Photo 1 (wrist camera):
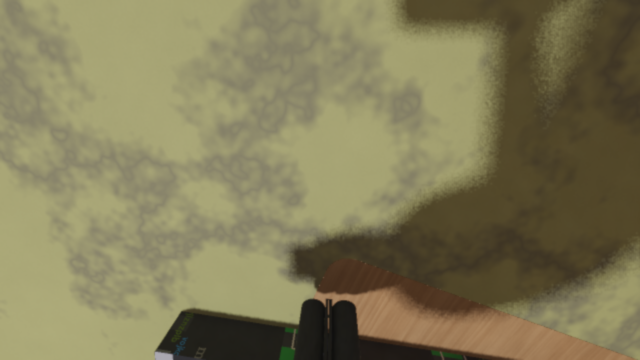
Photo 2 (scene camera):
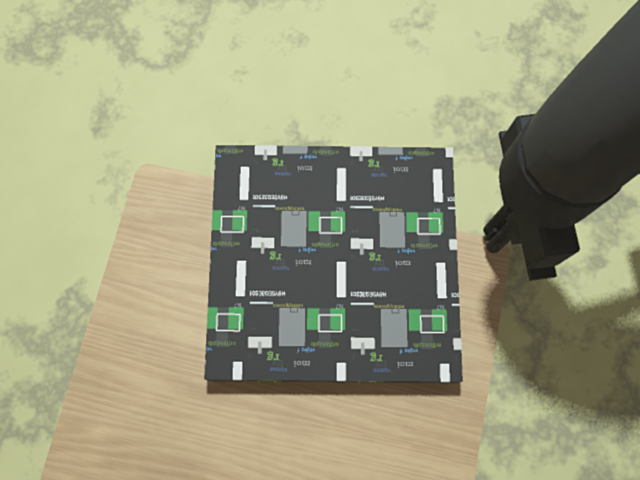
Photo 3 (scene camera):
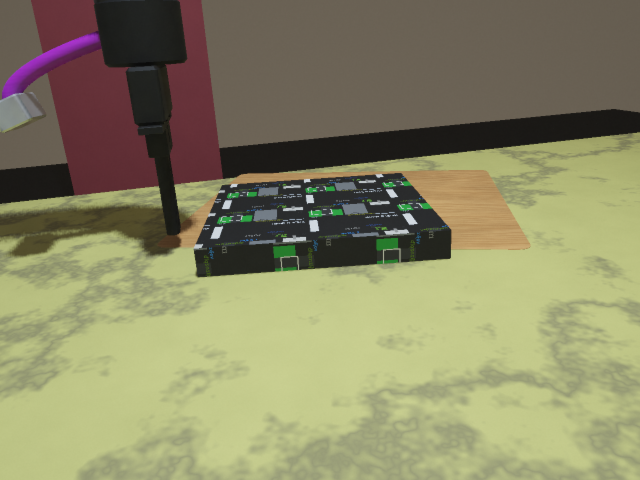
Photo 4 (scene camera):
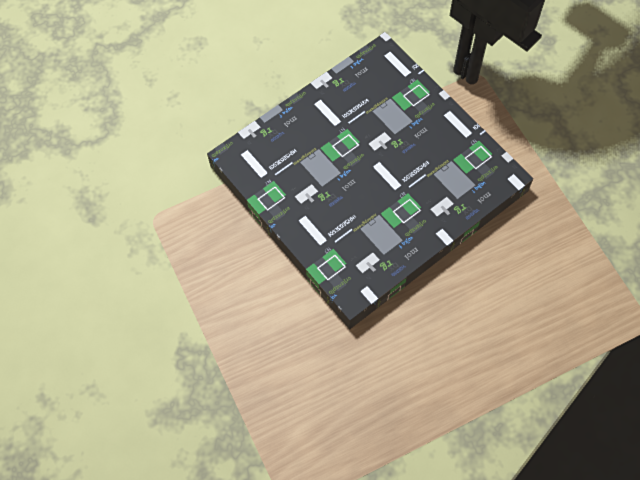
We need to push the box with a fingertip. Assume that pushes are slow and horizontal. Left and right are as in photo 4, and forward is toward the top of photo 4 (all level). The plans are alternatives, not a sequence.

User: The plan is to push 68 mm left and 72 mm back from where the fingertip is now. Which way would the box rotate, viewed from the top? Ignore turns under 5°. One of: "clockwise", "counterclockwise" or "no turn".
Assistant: no turn

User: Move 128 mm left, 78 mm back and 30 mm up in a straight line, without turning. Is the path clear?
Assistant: No.

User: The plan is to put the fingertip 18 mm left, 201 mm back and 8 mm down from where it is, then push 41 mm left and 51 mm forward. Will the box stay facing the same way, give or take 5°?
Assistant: Yes
